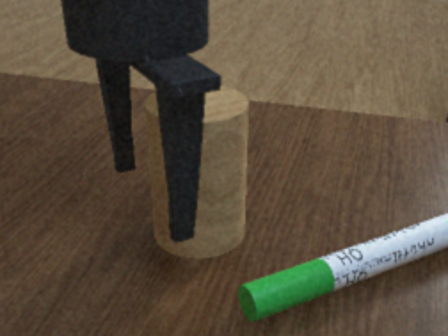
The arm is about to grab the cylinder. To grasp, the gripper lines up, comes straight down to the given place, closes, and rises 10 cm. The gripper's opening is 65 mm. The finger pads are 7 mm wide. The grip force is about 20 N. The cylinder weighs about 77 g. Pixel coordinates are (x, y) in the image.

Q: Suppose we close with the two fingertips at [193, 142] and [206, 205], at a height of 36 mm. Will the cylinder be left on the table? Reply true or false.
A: false
